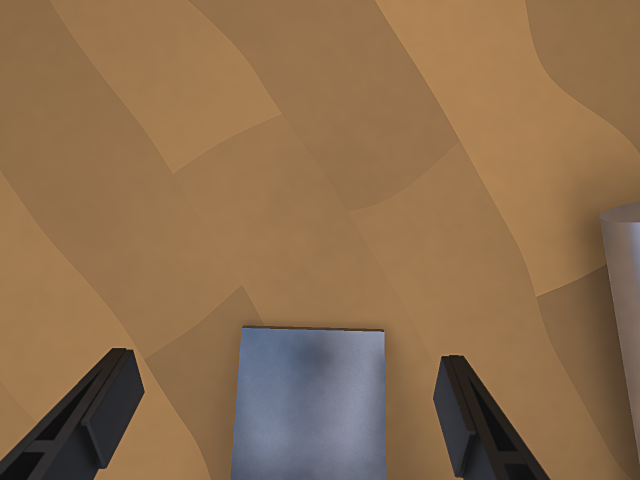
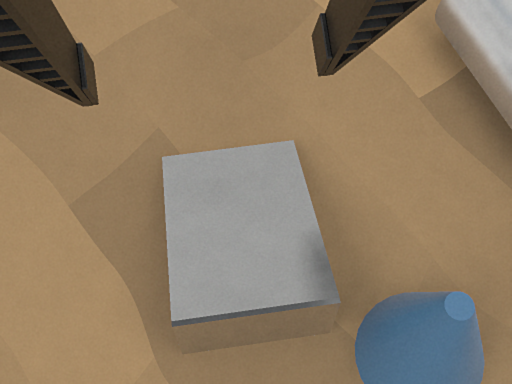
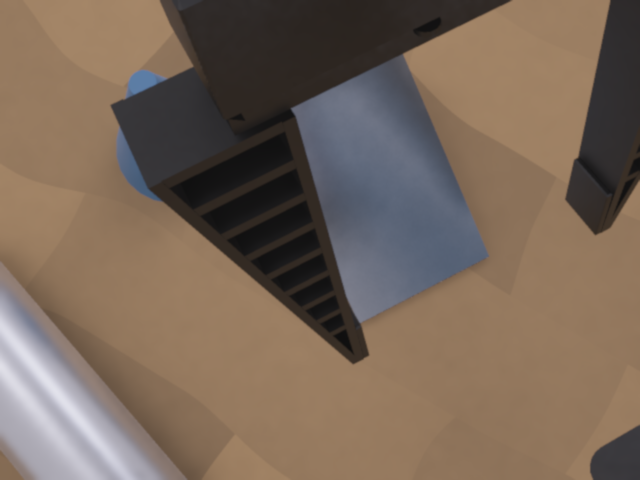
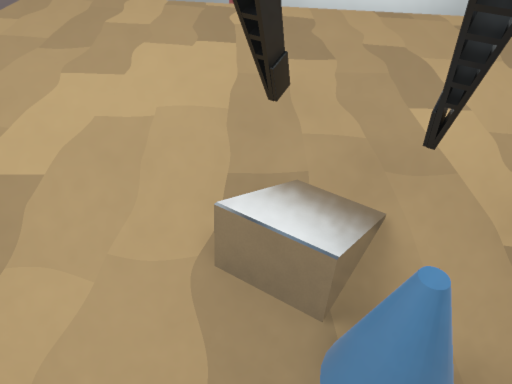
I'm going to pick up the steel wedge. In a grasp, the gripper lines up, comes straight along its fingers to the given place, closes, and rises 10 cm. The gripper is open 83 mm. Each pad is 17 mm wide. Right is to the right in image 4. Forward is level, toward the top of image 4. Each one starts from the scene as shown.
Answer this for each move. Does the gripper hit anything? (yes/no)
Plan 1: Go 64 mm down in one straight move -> yes
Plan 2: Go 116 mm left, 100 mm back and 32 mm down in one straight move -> yes
